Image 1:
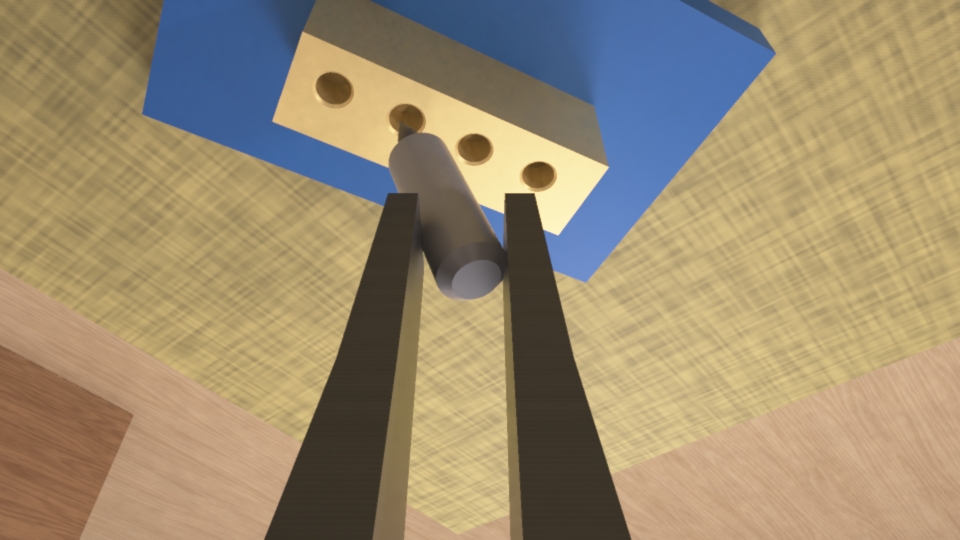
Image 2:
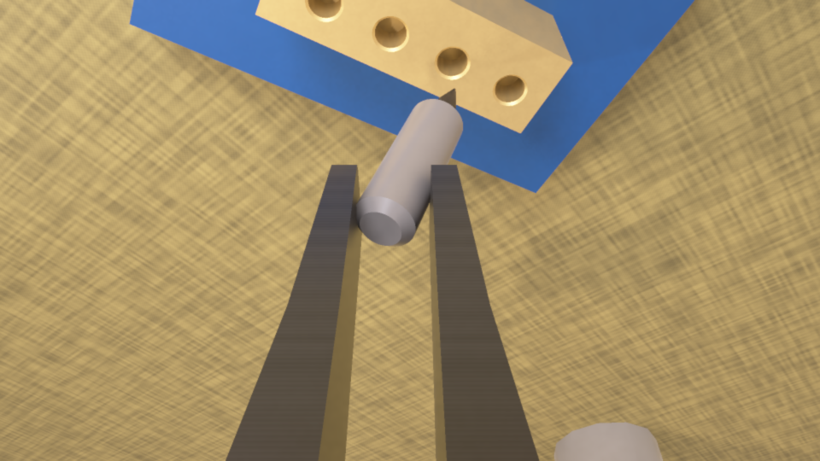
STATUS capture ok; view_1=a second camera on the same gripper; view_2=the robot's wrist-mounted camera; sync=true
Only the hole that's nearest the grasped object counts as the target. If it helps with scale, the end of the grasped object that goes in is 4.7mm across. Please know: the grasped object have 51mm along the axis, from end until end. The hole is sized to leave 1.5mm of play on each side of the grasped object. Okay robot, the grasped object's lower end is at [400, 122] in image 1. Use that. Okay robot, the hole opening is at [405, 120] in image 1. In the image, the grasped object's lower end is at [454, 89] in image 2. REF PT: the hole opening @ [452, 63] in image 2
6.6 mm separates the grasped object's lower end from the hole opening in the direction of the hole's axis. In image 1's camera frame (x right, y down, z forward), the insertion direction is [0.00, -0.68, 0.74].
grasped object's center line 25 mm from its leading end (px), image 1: [432, 188]
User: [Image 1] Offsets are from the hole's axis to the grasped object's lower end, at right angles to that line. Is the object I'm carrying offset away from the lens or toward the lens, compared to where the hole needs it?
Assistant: It's offset toward the lens.
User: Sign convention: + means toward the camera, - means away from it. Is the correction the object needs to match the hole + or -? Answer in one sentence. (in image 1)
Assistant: The correction is -.
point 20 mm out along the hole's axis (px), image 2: [457, 106]
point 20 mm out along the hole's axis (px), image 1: [398, 173]
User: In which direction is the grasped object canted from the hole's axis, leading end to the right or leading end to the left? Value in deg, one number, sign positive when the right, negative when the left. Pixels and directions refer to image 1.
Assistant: -18
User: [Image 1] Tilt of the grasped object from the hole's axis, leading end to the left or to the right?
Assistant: left
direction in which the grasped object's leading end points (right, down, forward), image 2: [0.31, -0.66, 0.69]
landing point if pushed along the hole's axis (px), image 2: [453, 76]
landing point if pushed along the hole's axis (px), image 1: [403, 106]
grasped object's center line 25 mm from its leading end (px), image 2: [423, 148]
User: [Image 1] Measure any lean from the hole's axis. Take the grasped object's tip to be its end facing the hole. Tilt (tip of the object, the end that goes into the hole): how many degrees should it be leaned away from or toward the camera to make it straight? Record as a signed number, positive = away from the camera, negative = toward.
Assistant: -5°
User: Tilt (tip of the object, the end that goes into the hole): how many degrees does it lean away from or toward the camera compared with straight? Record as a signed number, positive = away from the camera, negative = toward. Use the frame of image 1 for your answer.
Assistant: 5°
